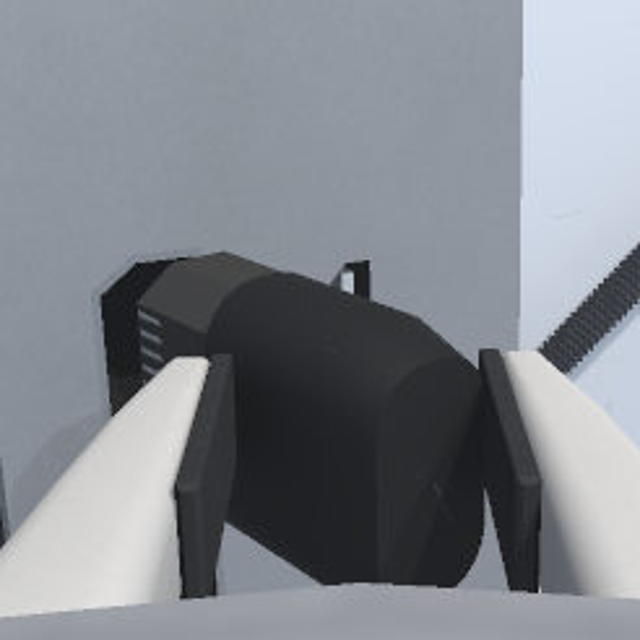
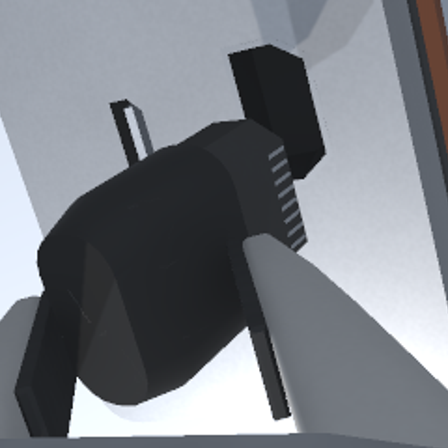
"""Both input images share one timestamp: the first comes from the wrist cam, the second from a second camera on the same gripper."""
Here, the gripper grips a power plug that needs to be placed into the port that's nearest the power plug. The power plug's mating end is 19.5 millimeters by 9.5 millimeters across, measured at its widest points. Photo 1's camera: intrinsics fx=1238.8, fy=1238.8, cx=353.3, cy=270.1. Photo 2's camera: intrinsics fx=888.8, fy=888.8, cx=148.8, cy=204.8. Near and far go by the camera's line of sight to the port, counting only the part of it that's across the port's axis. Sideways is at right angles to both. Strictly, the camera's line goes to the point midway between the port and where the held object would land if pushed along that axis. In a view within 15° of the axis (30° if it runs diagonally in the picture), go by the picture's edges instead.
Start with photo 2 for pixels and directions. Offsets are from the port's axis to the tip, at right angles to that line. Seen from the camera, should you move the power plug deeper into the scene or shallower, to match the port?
Shallower

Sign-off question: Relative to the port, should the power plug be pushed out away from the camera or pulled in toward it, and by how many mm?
In toward the camera, 3.9 mm

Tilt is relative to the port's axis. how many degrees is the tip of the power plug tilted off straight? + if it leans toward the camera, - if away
+14°

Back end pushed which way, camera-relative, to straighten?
Toward the camera.

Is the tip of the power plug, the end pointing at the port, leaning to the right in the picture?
Yes

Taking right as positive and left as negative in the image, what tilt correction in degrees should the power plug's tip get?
-14°

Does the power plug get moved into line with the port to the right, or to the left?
left

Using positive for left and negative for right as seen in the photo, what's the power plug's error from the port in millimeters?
-3.5 mm

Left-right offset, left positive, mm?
-3.5 mm
